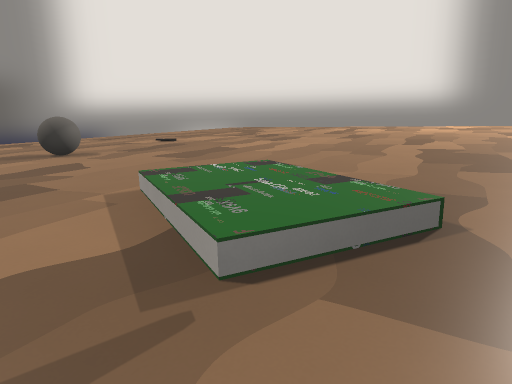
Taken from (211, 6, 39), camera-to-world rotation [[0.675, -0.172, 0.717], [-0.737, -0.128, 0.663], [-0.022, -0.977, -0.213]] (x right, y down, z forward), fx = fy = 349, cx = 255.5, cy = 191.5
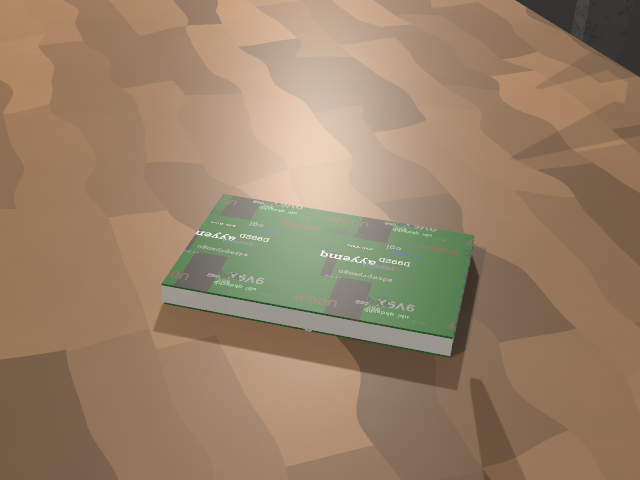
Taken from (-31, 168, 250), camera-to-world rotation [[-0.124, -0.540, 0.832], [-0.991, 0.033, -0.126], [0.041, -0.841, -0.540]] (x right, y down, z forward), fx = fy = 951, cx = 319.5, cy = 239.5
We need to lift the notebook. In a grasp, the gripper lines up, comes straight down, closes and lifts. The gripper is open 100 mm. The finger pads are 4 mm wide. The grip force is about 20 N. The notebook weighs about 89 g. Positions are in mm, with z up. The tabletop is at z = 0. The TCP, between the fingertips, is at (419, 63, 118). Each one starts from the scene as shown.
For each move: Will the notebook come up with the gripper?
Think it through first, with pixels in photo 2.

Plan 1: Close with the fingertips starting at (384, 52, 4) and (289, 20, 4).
Open fingertips: (423, 200) and (539, 307)
Their height above the table: 4 mm
Way in: clear.
The fingers overlap it by 7 mm from their tips.
They meet a corner or a slope.
That's too steep for friction to hold.
Answer: No.

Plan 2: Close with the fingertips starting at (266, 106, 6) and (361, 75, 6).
Open fingertips: (354, 344) and (387, 220)
Their height above the table: 6 mm
Way in: clear.
The fingers overlap it by 4 mm from their tips.
Width at the pads: 80 mm
Once gripped, the pads press on it head-on.
Weight: about 89 g
Center of mass: (325, 267), 22 mm horizontally from the middle of where it's gripped
The pads can hold that.
Answer: Yes.

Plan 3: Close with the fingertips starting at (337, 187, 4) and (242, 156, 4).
Open fingertips: (156, 259) and (235, 395)
Their height above the table: 4 mm
Way in: clear.
The fingers overlap it by 7 mm from their tips.
They only catch its edge, so the first finger pushes it aside.
Answer: No.
